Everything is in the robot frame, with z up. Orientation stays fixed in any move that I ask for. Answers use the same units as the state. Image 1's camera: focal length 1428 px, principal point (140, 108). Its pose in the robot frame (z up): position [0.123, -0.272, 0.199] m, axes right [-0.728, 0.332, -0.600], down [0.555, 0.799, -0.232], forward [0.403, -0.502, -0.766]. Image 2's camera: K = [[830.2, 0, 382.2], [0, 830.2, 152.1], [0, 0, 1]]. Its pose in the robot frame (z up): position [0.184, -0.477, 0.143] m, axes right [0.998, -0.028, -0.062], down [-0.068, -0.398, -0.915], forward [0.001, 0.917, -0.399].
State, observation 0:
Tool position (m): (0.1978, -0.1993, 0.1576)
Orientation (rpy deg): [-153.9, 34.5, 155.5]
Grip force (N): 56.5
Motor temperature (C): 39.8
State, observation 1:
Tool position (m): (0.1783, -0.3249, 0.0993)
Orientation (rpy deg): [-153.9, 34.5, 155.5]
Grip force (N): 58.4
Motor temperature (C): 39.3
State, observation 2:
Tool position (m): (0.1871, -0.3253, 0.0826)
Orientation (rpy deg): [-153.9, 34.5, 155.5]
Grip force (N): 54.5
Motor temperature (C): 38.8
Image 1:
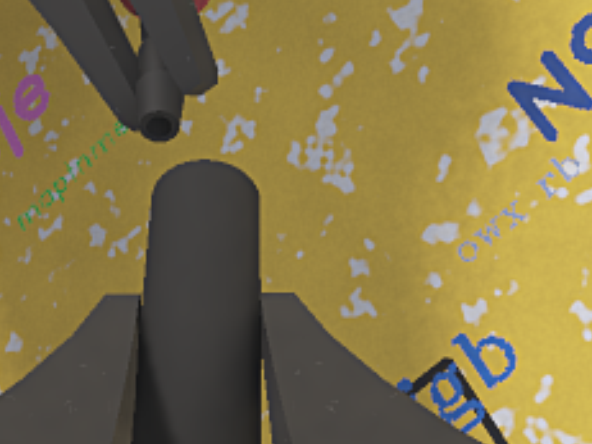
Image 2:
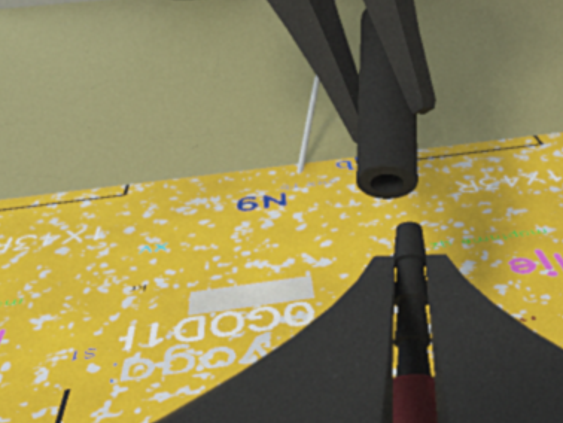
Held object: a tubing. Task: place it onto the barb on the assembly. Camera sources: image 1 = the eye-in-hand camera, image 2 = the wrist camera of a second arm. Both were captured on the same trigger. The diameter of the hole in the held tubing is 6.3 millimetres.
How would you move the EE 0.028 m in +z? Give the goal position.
(0.1871, -0.3253, 0.1106)

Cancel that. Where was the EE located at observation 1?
(0.1783, -0.3249, 0.0993)
